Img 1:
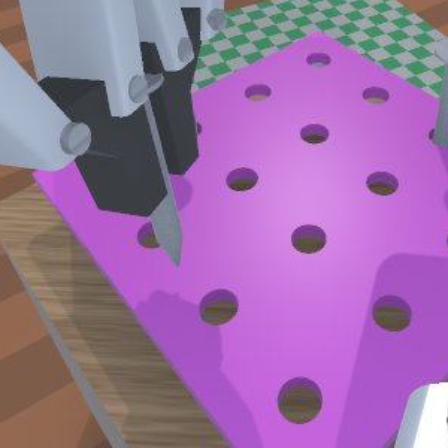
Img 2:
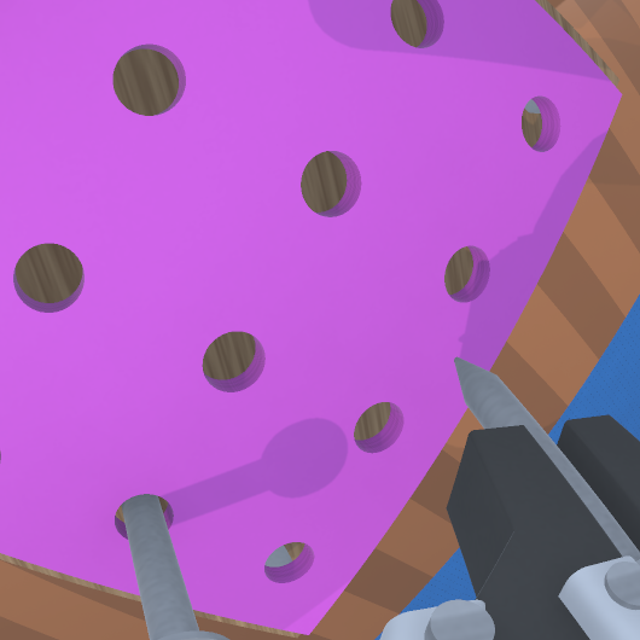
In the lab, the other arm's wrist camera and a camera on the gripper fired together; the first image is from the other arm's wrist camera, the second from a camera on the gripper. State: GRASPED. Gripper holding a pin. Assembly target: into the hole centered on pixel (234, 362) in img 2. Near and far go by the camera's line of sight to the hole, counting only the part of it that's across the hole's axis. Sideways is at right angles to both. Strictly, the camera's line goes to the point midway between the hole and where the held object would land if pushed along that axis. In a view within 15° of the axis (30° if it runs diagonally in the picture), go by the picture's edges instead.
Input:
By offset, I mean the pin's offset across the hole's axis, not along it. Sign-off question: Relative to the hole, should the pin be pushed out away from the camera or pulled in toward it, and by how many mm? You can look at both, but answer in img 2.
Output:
In toward the camera, 25 mm

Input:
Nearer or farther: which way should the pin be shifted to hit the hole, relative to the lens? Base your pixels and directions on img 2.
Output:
Nearer

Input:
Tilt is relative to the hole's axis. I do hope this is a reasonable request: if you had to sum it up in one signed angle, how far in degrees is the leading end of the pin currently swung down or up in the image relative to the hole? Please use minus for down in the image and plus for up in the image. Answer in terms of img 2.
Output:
+12°

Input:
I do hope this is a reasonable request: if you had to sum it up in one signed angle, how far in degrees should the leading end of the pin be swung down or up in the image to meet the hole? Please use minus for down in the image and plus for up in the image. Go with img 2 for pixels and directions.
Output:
-12°

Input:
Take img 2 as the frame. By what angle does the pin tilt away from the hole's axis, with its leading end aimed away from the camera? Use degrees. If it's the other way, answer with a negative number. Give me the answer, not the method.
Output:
1
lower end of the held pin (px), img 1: [177, 265]
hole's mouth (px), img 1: [242, 179]
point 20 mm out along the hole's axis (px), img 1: [235, 121]
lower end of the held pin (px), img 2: [456, 359]
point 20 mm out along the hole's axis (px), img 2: [288, 433]
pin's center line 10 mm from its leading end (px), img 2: [488, 398]
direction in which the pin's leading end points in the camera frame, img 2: [-0.04, -0.46, 0.89]
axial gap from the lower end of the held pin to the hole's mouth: 5 mm
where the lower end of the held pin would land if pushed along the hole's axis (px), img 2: [439, 348]
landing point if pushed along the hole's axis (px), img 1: [180, 277]

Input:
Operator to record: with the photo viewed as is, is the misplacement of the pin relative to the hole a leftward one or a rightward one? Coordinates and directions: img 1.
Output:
Leftward

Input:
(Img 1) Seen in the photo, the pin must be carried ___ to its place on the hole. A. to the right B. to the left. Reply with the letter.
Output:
A
